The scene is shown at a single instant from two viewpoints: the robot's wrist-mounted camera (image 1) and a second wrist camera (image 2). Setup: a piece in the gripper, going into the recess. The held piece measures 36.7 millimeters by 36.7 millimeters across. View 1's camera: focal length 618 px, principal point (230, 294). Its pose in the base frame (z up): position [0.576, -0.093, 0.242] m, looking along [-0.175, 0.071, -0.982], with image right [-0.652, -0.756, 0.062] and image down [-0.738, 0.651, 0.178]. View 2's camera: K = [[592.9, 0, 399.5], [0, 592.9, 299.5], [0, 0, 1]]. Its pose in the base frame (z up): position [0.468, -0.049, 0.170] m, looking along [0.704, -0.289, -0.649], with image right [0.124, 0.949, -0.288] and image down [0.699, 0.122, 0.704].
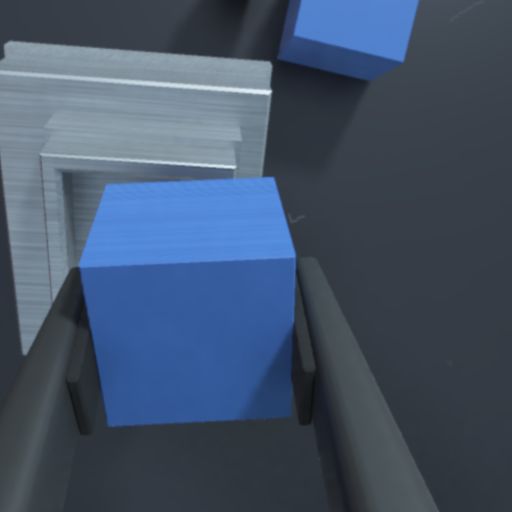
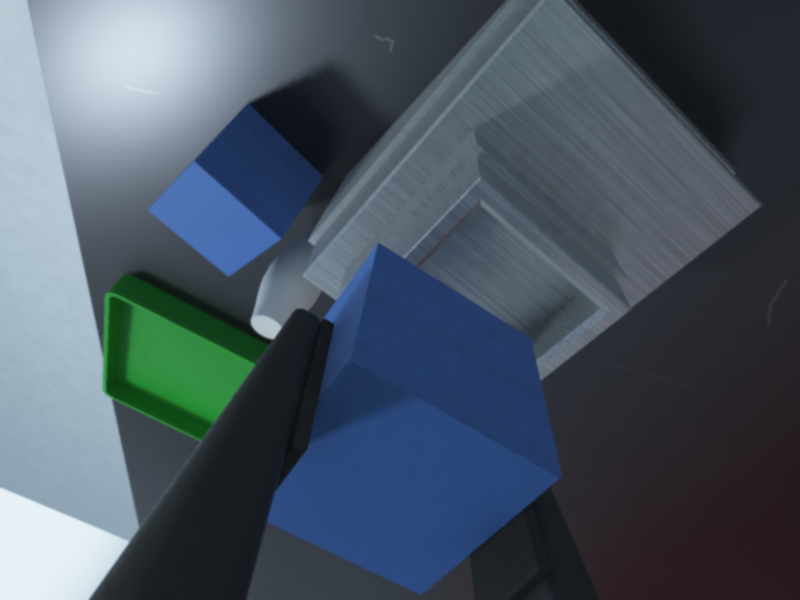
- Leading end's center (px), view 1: (195, 254)
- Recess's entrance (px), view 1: (138, 247)
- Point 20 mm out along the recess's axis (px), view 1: (130, 285)
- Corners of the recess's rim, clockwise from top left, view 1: (60, 173), (215, 183), (206, 311), (68, 304)
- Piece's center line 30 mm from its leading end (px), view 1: (194, 326)
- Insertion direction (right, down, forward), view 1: [-0.03, -0.52, 0.85]
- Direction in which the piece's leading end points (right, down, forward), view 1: [-0.04, -0.52, 0.85]
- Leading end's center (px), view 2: (405, 353)
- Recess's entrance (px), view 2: (483, 316)
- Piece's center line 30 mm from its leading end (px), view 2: (394, 459)
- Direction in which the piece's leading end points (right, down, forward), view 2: [0.07, -0.50, 0.86]
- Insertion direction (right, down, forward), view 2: [0.06, -0.51, 0.86]
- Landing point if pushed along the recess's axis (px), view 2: (409, 305)
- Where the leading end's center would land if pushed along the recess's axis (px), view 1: (196, 219)
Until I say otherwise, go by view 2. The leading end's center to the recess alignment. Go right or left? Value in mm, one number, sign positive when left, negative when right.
-17
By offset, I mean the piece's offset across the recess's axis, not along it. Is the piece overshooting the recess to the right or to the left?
left
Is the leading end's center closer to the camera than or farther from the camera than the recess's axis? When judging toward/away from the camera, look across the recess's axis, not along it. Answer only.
Closer
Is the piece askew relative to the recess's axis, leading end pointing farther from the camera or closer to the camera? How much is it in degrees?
0°
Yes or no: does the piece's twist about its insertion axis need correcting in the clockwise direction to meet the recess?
Yes
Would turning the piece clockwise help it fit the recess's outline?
Yes.
